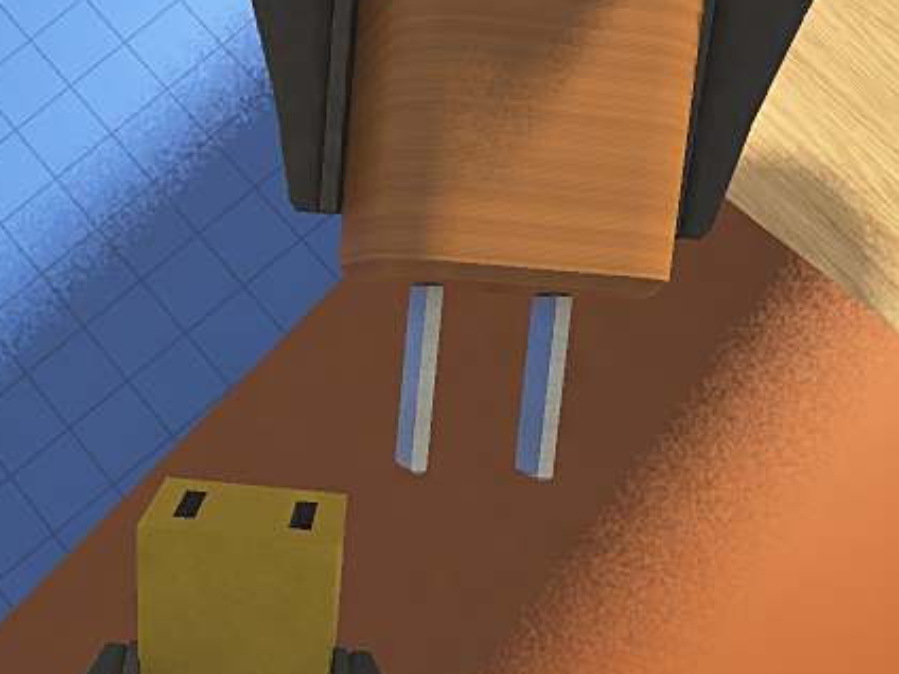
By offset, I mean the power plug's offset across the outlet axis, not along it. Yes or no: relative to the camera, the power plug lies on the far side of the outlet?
No
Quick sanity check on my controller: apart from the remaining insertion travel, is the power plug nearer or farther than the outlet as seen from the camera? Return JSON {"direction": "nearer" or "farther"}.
{"direction": "nearer"}
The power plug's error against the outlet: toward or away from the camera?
Toward
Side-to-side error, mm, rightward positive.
23.2 mm
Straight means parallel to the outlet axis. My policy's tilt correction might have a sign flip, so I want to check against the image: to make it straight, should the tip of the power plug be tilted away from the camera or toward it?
The tip should be tilted away from the camera.
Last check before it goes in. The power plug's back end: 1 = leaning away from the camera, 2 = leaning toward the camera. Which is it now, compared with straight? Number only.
1
